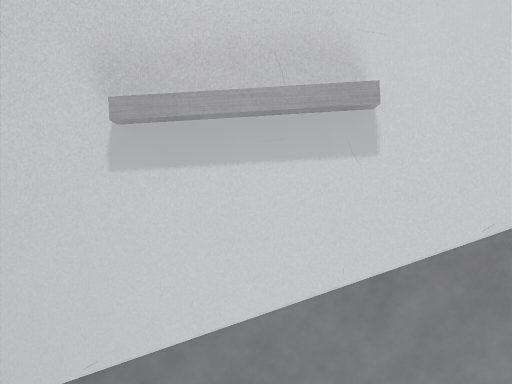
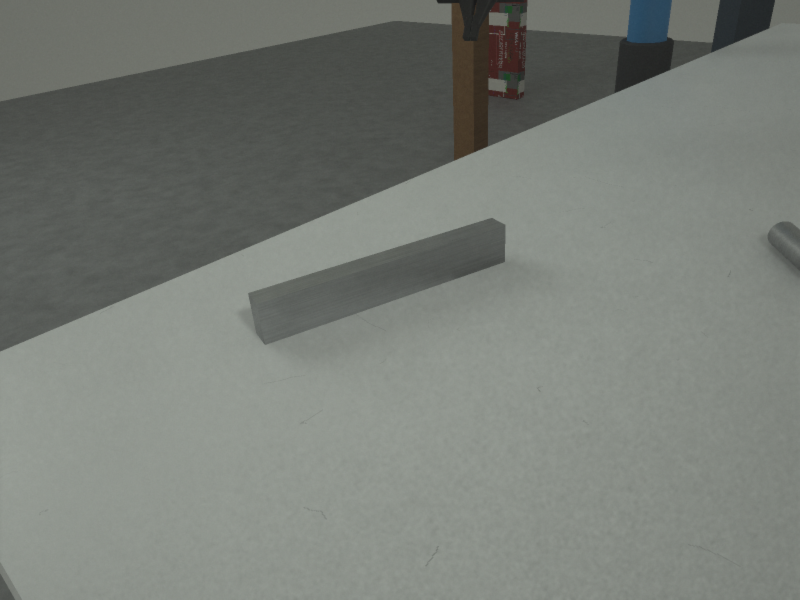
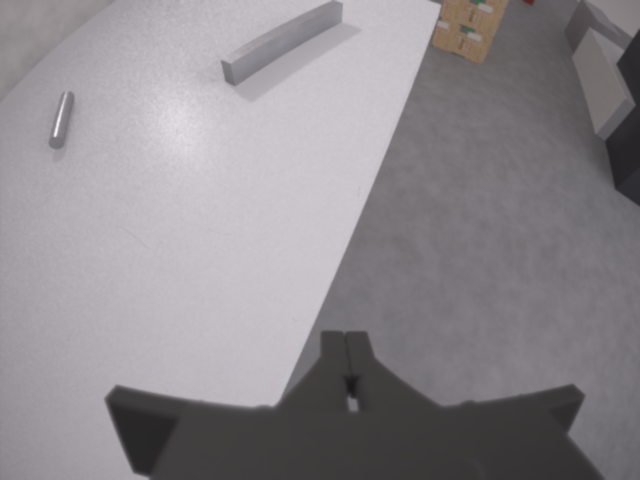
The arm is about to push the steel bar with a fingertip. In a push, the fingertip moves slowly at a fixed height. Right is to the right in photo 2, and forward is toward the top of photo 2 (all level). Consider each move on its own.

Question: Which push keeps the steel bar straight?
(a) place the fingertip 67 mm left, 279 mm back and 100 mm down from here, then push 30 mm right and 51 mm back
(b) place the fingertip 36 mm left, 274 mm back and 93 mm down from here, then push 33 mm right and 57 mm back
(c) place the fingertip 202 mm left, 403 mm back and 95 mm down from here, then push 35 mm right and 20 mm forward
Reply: (c)

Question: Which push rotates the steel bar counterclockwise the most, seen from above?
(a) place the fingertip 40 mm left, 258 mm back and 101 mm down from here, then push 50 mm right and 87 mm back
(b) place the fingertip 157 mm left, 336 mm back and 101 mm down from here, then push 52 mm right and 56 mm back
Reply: (b)

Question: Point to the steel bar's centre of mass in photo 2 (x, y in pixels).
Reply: [387, 276]
